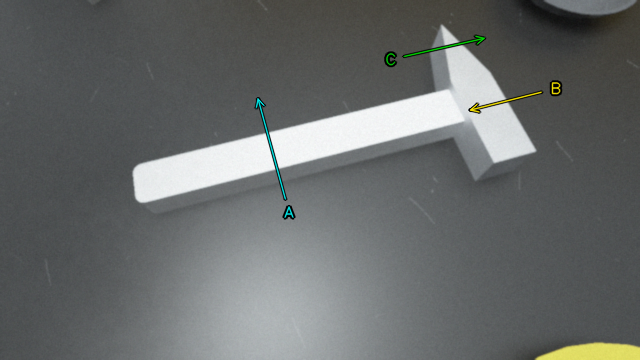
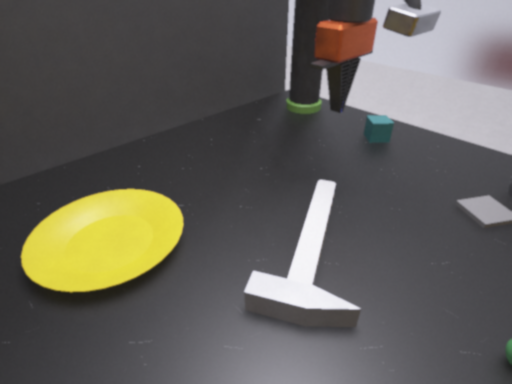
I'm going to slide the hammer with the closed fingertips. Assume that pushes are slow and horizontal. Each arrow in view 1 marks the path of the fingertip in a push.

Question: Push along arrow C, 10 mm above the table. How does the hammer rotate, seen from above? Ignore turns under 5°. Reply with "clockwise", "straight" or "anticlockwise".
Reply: clockwise
